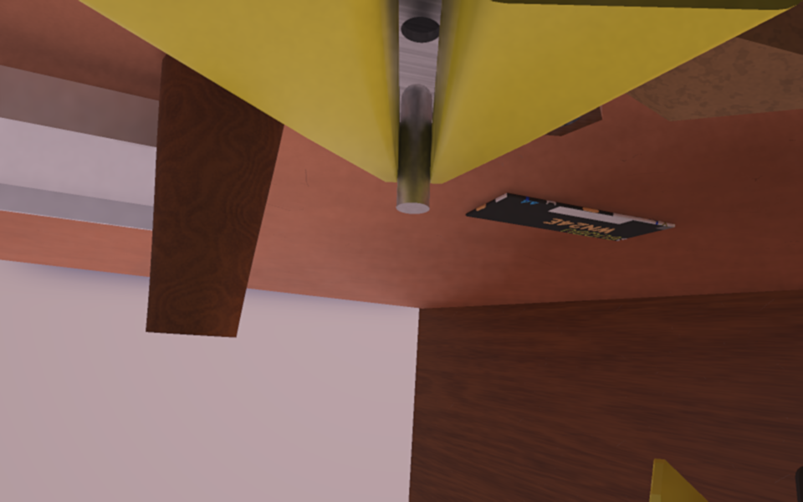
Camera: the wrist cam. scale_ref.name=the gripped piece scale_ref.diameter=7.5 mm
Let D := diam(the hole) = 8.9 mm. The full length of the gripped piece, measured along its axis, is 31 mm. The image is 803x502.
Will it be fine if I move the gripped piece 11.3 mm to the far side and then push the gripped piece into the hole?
No. That move goes the wrong way. Tilt the gripped piece's back end 3.1° to the far side, pivoting on its tip. Shift the gripped piece 11.3 mm to the near side. Then guide it straight in.
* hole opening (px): (420,30)
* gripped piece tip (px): (417,86)
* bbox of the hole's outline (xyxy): [400, 16, 441, 42]
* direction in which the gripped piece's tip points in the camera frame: [0.04, -0.97, 0.25]
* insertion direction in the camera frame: [0.06, -0.98, 0.19]
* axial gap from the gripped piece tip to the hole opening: 7.0 mm
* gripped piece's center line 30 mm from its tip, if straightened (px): (409,206)
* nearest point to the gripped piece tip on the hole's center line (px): (419,58)
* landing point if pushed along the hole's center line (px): (418,60)
